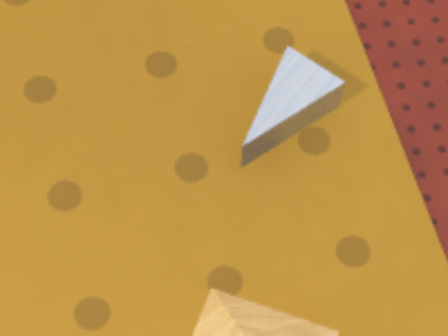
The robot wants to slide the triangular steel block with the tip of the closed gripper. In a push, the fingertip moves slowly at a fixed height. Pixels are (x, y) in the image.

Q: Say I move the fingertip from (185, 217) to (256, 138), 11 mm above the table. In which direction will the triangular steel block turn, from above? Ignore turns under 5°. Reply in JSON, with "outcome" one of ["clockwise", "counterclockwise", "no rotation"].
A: {"outcome": "no rotation"}
